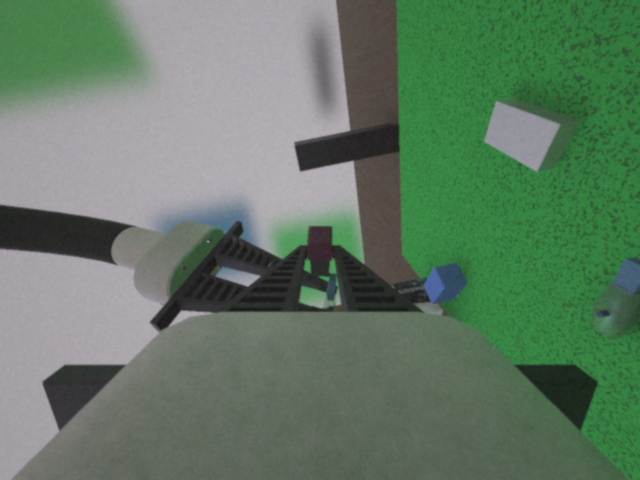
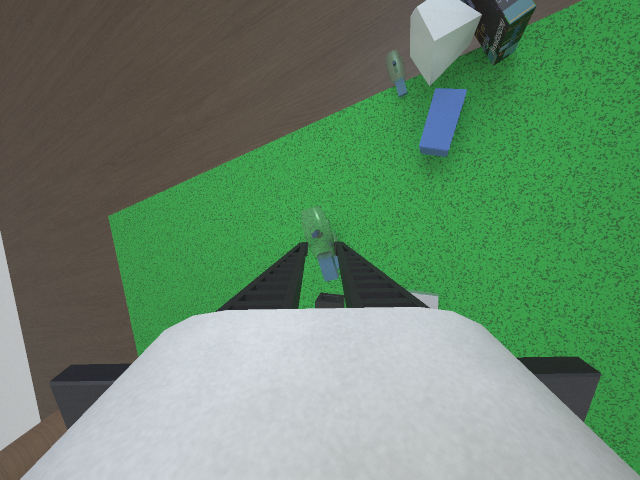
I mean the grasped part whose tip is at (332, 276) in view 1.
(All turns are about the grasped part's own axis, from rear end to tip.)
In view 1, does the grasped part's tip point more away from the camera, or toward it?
Toward
